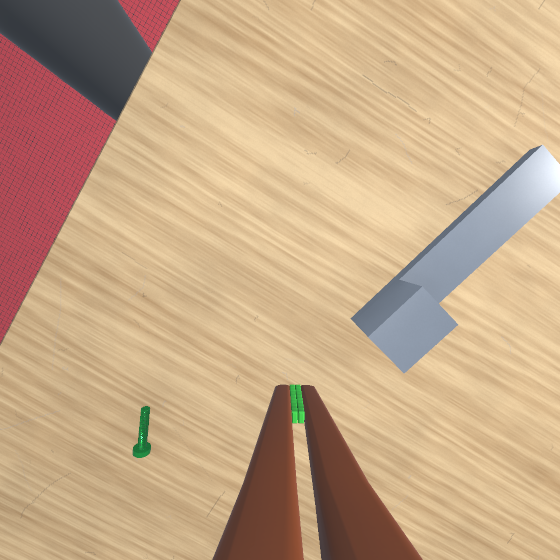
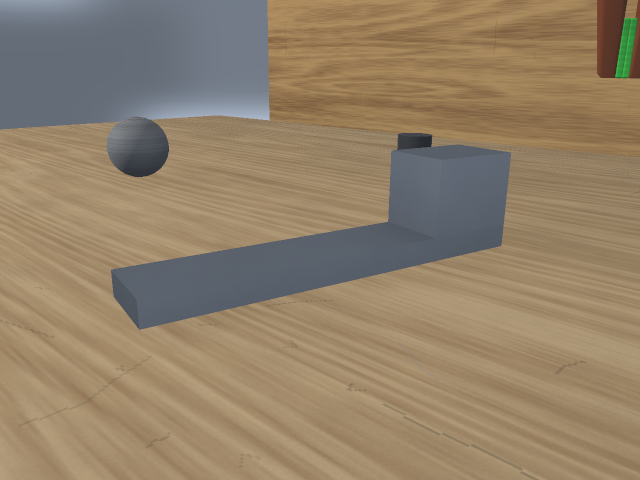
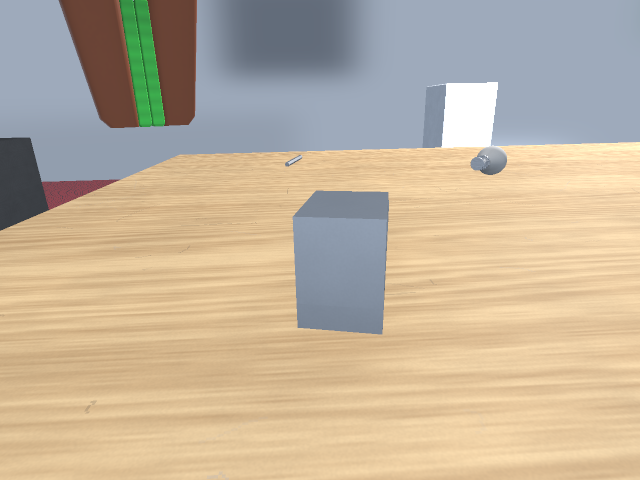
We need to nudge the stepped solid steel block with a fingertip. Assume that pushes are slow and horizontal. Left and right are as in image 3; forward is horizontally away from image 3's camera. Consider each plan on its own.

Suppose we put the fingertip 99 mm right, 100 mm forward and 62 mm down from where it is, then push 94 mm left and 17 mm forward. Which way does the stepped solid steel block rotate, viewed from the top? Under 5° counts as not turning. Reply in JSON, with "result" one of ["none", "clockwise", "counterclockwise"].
{"result": "counterclockwise"}

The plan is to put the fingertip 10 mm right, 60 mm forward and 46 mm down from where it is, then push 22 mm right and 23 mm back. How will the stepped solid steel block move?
It slides, and turns counterclockwise by about 10° (seen from above).

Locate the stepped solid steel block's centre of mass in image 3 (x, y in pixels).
[354, 242]

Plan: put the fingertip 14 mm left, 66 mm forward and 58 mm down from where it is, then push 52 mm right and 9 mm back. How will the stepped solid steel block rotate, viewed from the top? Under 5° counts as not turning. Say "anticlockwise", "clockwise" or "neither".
anticlockwise

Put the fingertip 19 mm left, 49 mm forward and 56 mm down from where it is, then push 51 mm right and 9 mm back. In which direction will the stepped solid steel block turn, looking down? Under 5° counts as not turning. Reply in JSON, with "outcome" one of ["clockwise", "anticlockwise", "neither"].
{"outcome": "anticlockwise"}

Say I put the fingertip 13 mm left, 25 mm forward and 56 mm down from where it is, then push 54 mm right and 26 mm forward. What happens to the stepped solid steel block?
It slides, and turns counterclockwise by about 15° (seen from above).
